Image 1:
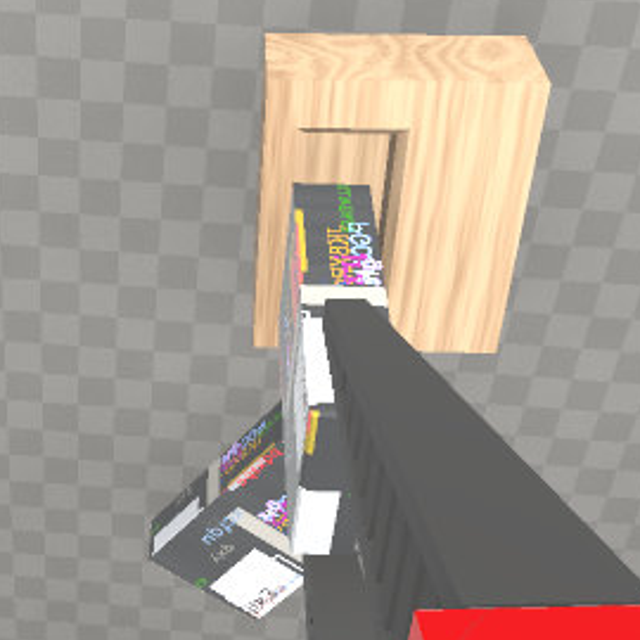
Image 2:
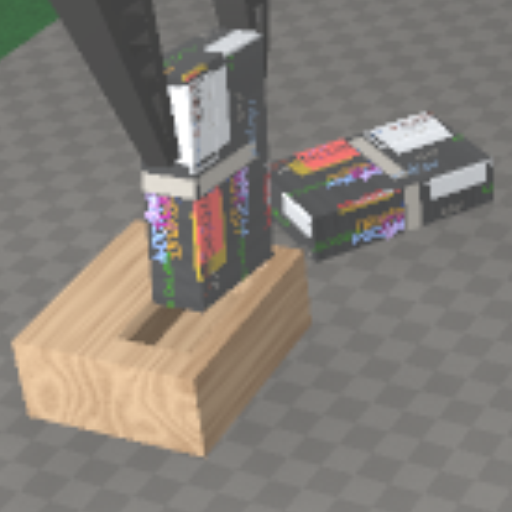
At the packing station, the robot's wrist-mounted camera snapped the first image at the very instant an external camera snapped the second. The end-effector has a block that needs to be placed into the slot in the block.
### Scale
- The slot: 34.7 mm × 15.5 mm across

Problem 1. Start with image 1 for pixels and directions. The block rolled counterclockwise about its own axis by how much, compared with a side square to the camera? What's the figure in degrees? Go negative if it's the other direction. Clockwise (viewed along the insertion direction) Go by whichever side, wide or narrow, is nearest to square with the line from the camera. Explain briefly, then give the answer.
Across its tip, its midline runs from (288, 255) to (354, 257)
Square to the camera, that would run from (288, 259) to (354, 252)
So it's rolled about 10° clockwise
Answer: -10

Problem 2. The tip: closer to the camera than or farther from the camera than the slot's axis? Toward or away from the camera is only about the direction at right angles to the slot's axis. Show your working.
Image 1: tip at (321, 256), slot at (342, 228)
Image 2: tip at (215, 280), slot at (194, 299)
Let g be the gap along the axis, d the offset away from image 1's camera, and s the offset to the right in image 1
s ≈ -4.3 mm
In image 1 it looks 4.3 mm out along the axis: 0.51 g + 0.86 d + 0.02 s = 4.3
In image 2 it looks 3.5 mm out along the axis: 0.84 g + 0.5 d + 0.2 s = 3.5
Solving: g = 3.3 mm, d = 3.1 mm
Answer: farther

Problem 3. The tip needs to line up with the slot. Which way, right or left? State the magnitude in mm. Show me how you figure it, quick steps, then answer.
Tip at (321, 256), slot at (342, 228)
Gap along the axis ≈ 3.3 mm
Pushed straight in, it lands at (320, 246)
Its miss has a component of 24.6 px left
Scale that way ≈ 5.73 px/mm
Offset = 24.6 / 5.73 = 4.3 mm
Answer: right, 4.3 mm

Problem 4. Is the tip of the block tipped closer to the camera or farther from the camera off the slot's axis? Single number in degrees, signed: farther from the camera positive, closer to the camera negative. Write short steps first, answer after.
Tip at (321, 256)
50 mm back along its center line: (341, 475)
If it were straight, that would be at (341, 439)
The difference has a component of 37.4 px farther from the camera
At about 5.26 px/mm, that's 37.4 / 5.26 = 7.1 mm
Its back end leans asin(7.1 / 50) = 8° that way, so its tip points closer to the camera
Answer: -8

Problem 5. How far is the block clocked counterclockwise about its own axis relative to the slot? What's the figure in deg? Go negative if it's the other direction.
-1

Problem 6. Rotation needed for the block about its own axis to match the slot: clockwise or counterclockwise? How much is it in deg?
counterclockwise, 1 degree

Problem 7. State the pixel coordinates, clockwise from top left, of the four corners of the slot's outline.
(305, 137), (398, 138), (376, 310), (292, 308)

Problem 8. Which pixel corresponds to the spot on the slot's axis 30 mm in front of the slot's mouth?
(356, 324)

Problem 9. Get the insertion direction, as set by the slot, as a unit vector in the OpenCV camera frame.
[0.06, -0.59, 0.81]

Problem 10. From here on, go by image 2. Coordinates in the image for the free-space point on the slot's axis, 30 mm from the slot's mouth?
(176, 182)

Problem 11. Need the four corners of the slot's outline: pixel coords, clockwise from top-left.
(200, 254), (260, 265), (187, 348), (125, 335)

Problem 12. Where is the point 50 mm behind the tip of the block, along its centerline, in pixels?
(200, 64)

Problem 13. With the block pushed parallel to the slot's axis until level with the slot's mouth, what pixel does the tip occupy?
(216, 293)

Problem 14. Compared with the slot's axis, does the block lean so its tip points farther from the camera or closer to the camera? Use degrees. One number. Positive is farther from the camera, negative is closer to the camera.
-7

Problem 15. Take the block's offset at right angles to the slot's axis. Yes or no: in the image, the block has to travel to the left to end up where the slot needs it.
Yes
